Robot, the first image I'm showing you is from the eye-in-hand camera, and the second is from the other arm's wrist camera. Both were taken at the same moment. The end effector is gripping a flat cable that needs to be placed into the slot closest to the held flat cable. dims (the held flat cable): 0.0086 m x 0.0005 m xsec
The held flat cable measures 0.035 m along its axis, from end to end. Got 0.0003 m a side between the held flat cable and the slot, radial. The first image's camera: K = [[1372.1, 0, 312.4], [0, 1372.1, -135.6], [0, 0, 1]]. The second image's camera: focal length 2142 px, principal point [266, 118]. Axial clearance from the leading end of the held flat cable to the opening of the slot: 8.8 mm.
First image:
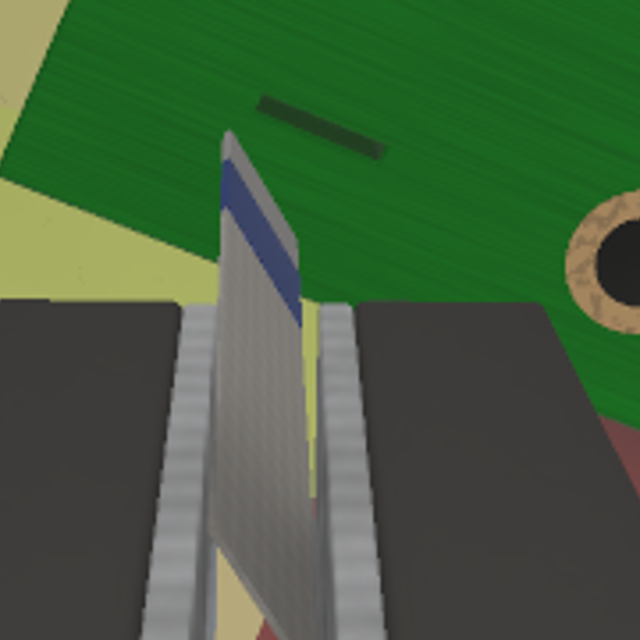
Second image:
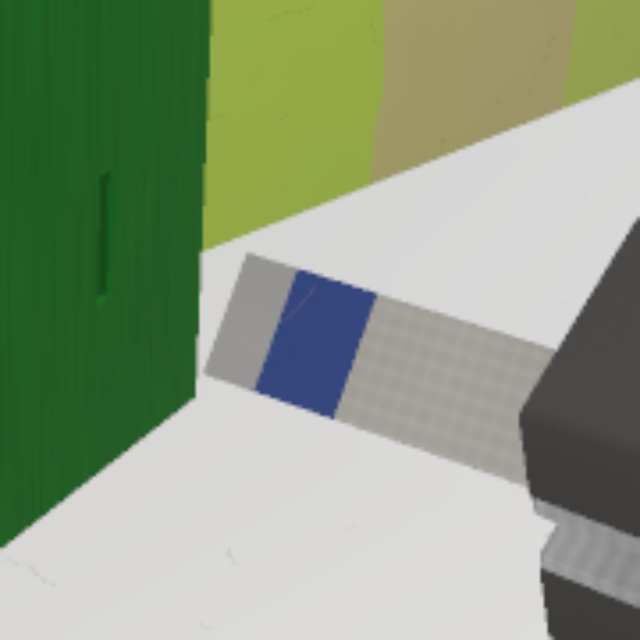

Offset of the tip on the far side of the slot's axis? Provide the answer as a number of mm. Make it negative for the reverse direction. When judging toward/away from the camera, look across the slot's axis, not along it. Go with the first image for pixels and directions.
0.0
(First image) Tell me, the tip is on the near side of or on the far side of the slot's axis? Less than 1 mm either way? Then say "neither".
neither
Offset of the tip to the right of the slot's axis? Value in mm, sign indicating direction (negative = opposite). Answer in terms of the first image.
-4.0
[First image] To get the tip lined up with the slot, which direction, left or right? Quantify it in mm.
right, 4.0 mm
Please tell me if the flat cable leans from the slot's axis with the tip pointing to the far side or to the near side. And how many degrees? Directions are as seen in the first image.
near side, 1.5°
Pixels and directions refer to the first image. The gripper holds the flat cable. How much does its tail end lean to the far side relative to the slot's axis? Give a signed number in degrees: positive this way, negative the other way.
1.5
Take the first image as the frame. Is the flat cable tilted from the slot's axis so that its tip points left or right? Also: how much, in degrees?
left, 1.1°
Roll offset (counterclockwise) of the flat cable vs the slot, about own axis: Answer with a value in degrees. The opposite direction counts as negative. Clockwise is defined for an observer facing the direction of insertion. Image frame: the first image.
-37.6
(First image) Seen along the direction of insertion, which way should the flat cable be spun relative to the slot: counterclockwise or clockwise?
It should be spun counterclockwise.
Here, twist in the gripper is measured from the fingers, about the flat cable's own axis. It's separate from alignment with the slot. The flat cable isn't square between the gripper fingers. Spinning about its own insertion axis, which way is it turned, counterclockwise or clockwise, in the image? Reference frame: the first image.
counterclockwise
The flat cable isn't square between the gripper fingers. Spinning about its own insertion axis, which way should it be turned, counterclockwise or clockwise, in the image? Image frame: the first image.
clockwise
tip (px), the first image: [260, 187]
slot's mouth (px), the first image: [320, 129]
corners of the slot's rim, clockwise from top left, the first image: [262, 96], [385, 147], [378, 162], [255, 112]
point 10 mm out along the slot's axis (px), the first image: [325, 193]
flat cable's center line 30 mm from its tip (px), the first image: [265, 521]
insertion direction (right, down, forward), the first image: [-0.02, -0.21, 0.98]
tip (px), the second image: [226, 313]
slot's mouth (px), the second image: [106, 237]
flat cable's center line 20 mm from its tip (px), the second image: [495, 402]
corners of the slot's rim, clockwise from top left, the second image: [102, 179], [113, 172], [110, 293], [100, 300]
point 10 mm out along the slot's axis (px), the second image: [229, 282]
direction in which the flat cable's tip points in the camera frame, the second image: [-0.85, -0.24, 0.47]
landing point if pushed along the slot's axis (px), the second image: [120, 274]
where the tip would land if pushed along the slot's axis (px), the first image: [262, 131]
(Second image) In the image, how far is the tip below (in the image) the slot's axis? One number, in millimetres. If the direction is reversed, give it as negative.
2.0
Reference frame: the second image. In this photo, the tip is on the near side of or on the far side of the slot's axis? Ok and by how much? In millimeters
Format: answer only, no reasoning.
far side, 3.5 mm
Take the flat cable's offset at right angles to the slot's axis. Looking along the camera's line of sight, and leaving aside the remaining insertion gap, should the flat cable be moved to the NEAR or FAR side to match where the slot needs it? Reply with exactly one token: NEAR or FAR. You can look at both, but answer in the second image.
NEAR
